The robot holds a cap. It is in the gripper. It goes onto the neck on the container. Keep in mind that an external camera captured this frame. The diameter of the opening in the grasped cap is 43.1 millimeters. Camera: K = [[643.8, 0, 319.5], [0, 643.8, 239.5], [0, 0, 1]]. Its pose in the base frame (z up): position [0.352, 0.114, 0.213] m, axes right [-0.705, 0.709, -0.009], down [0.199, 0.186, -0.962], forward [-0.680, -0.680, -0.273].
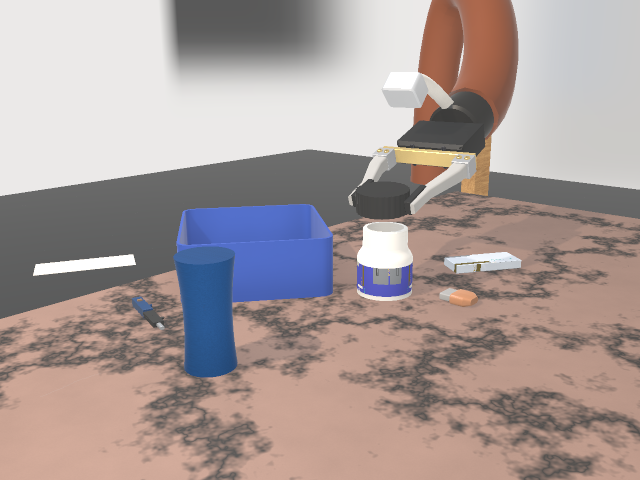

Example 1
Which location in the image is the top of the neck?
(385, 227)
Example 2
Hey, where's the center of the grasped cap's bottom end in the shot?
(382, 210)
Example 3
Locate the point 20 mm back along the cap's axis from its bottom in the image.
(382, 189)
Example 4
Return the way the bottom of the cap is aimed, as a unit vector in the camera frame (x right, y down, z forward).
[0.05, 0.93, 0.37]
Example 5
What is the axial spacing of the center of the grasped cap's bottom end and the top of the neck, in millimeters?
16.3 mm
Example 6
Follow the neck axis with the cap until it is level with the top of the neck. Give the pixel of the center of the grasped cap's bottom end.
(382, 227)
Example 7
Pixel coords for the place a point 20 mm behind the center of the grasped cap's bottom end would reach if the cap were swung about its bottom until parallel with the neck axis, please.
(383, 188)
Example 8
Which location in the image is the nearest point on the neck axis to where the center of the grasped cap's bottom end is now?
(385, 209)
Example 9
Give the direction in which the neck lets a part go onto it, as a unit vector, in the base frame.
[0.00, 0.00, -1.00]
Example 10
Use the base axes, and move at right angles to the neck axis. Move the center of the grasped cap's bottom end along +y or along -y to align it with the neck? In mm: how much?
-y, 0.1 mm
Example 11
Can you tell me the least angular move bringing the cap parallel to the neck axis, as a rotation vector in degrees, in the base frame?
[3, -6, 0]
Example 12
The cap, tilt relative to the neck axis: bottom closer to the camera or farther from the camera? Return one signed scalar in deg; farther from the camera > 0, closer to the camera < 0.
+6
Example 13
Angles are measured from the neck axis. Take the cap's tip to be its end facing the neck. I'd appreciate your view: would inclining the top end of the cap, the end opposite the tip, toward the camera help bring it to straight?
No
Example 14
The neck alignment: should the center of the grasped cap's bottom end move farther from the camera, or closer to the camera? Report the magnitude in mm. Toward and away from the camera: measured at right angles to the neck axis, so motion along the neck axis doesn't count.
Unclear from this view: probably between 2.0 mm closer and 13.0 mm farther. A closer look or another angle would help.
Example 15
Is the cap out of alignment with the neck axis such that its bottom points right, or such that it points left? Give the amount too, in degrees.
Right, 2°
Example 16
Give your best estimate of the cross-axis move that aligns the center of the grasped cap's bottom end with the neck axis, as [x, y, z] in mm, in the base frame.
[-4.3, -0.1, 0.0]
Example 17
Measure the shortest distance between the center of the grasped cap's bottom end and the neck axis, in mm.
4.3 mm
